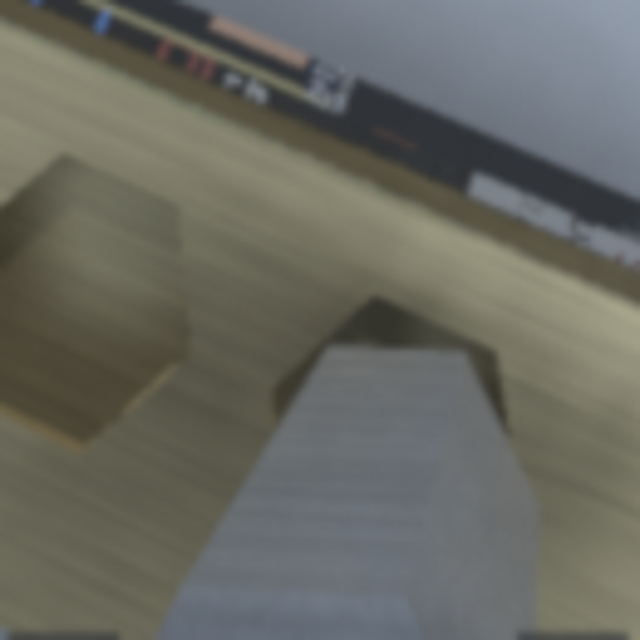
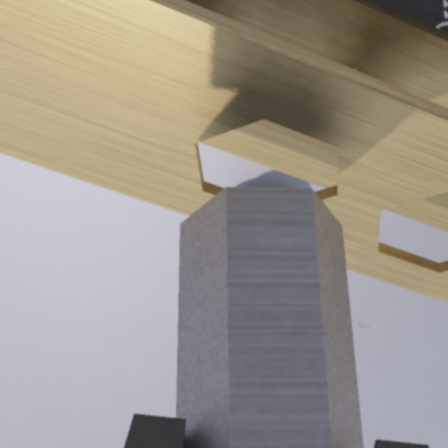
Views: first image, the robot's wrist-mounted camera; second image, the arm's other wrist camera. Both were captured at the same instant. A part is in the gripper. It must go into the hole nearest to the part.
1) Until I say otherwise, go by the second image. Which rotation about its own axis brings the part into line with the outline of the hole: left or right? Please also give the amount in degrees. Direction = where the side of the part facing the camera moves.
21° right
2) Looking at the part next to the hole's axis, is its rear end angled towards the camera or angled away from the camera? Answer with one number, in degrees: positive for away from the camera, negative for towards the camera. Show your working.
If it were straight, the part would be seen about 57° from end-on
It's seen about 61° from end-on
Its rear end leans 61 - 57 = 4° away from the camera, so its tip points towards the camera
Answer: 4
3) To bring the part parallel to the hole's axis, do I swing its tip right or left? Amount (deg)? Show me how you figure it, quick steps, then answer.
Tip at (262, 224)
30 mm back along its center line: (270, 437)
If it were straight, that would be at (243, 431)
The difference has a component of 27.2 px right
At about 8.06 px/mm, that's 27.2 / 8.06 = 3.4 mm
Its rear end leans asin(3.4 / 30) = 7° that way, so its tip points left
Answer: 7° right
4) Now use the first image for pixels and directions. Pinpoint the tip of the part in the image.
(395, 497)
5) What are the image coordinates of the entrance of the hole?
(393, 450)
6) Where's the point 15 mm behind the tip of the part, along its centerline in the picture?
(370, 578)
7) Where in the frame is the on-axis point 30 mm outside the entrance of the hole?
(392, 635)
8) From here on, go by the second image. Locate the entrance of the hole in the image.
(268, 170)
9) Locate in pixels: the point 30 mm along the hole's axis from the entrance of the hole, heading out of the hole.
(251, 358)
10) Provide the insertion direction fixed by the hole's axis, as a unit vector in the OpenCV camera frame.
[0.05, -0.74, 0.68]
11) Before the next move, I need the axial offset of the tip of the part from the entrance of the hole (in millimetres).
9.6
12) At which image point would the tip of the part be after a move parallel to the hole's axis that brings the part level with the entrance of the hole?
(266, 170)
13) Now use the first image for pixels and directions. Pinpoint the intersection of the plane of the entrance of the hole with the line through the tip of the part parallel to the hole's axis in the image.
(395, 449)
